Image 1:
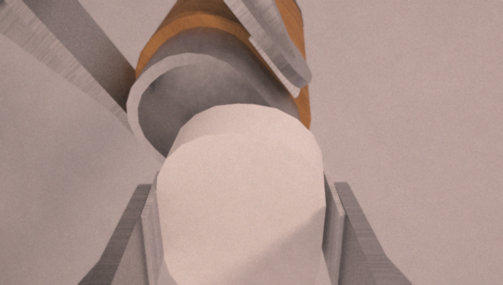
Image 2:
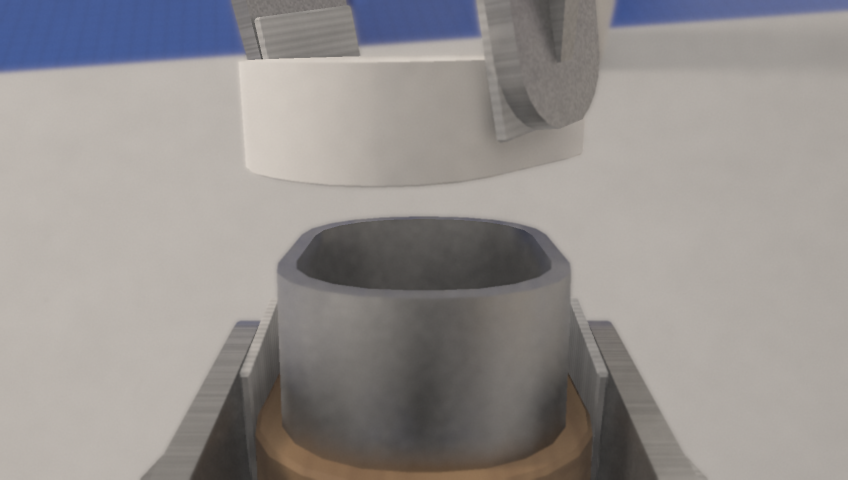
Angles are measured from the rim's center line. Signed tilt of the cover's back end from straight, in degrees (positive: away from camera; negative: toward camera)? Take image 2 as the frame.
-3°
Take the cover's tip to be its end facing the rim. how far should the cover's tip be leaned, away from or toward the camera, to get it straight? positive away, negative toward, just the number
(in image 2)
-3°
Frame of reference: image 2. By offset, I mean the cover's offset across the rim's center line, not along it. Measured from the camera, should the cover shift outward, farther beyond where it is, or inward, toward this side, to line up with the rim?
Inward
